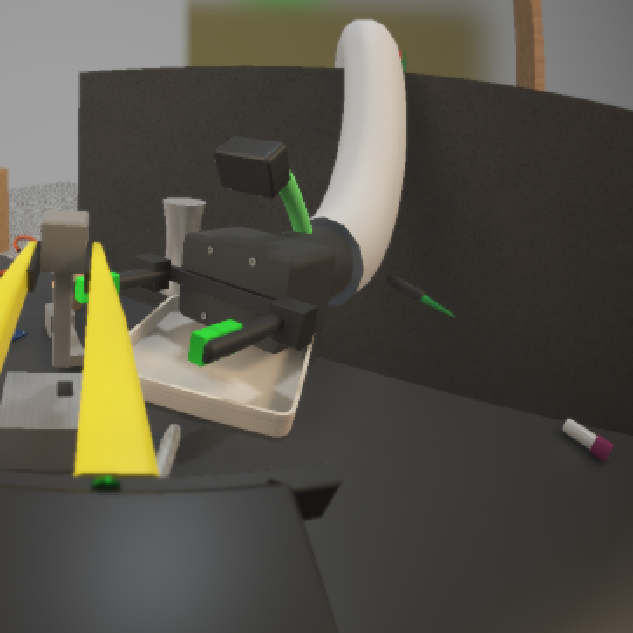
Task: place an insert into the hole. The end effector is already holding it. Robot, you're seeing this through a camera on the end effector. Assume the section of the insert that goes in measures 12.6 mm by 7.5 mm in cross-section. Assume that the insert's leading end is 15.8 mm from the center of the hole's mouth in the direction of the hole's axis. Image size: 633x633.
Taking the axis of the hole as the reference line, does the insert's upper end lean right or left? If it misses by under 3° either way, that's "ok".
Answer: ok
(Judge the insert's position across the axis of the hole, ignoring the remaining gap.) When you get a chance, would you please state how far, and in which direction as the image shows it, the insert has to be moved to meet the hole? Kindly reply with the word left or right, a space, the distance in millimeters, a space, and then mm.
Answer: right 1.5 mm
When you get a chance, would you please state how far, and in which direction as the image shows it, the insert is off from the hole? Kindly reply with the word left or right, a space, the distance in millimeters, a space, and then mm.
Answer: left 1.5 mm
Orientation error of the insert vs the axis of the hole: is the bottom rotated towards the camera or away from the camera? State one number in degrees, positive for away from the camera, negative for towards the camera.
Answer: +5.0
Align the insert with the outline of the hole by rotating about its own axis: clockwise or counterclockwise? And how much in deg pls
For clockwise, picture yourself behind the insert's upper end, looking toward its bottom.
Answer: Can't tell exactly from this view: somewhere between 4.0° clockwise and 24.0° counterclockwise. A closer look or another angle would help.
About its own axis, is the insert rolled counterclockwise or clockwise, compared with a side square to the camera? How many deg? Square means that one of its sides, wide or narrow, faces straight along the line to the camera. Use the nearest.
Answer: Unclear from this view: probably between 17.0° clockwise and 11.0° counterclockwise. I'd look again from closer, or from another side.
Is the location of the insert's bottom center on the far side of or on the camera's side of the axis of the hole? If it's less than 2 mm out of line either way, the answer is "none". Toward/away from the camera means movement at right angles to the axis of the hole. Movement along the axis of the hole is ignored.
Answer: none
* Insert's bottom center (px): (61, 359)
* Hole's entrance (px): (65, 388)
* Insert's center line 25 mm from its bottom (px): (63, 311)
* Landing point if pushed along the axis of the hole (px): (61, 387)
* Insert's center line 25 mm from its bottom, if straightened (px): (61, 309)
